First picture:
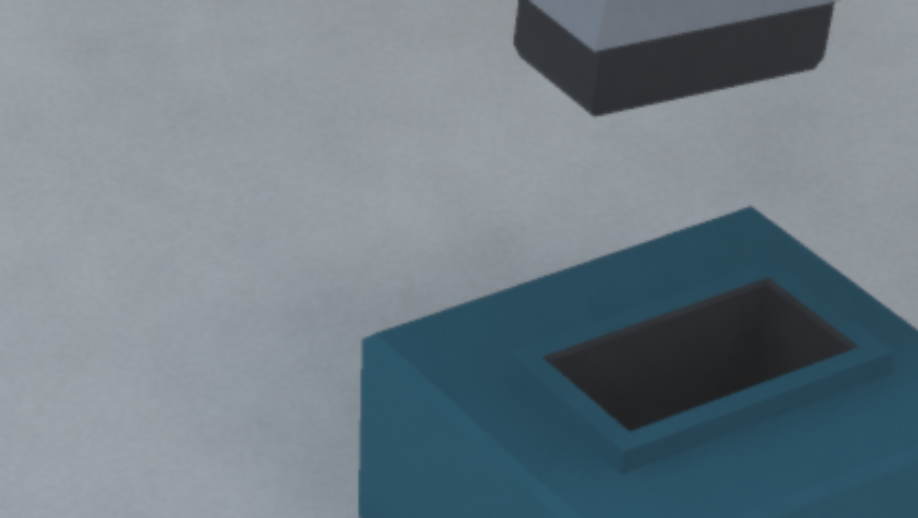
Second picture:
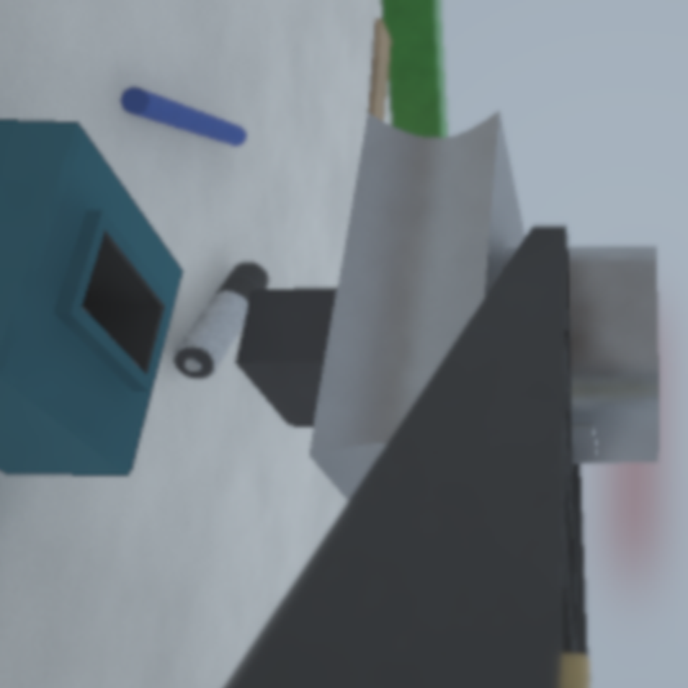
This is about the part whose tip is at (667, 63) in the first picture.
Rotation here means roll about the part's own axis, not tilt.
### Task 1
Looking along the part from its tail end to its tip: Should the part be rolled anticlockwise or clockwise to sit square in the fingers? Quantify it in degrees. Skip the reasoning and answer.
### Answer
Clockwise, 27 degrees
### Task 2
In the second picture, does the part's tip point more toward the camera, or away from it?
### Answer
Away
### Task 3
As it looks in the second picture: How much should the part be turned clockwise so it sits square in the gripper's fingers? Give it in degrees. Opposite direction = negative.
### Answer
27
